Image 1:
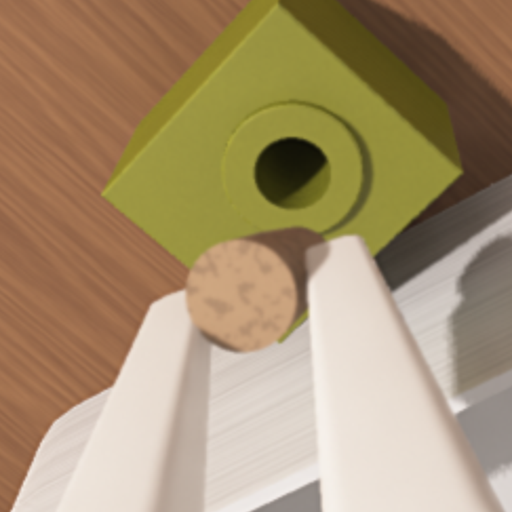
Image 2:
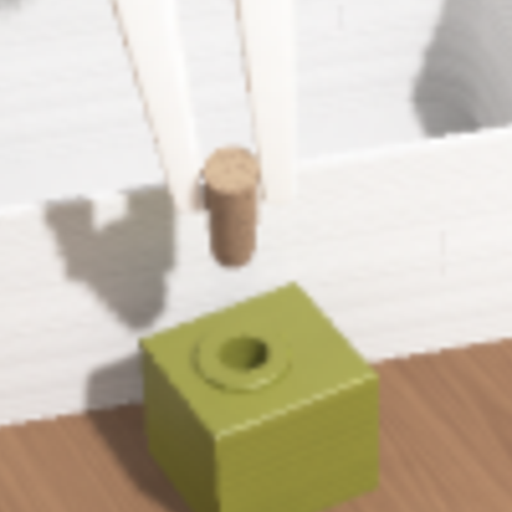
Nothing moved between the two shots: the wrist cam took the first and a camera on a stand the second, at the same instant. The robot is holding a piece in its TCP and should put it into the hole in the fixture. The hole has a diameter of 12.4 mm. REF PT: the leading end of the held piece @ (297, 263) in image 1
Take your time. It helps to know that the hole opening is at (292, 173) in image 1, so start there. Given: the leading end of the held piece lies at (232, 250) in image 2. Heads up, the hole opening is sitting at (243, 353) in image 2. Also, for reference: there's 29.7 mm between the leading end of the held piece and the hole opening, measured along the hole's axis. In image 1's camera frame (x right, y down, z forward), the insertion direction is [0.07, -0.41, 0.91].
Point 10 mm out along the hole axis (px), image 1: (289, 196)
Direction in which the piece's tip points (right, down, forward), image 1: [0.21, -0.09, 0.97]
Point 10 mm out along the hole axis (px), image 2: (242, 321)
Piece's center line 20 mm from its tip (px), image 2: (232, 204)
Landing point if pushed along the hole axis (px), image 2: (238, 346)
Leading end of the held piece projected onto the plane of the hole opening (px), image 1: (305, 185)

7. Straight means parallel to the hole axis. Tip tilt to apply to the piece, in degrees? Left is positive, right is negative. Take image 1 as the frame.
+10°

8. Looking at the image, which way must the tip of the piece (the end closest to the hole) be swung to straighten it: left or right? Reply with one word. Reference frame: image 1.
left

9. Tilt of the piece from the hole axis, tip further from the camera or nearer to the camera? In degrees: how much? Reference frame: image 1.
Further, 17°

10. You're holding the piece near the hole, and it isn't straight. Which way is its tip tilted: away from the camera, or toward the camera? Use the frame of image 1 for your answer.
away

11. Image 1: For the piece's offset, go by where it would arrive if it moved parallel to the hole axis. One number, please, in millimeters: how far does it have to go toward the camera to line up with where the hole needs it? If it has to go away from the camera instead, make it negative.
+1.7 mm

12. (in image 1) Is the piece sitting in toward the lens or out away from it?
out

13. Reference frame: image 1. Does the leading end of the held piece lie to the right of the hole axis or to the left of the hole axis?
Right

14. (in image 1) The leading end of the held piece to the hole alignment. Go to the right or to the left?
Left

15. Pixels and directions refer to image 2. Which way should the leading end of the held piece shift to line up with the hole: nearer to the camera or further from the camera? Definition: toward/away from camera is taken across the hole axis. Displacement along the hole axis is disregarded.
Nearer

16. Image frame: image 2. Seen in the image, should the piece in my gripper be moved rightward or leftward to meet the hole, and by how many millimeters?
Rightward, 1.3 mm

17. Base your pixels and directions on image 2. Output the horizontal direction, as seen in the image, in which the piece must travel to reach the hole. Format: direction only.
right
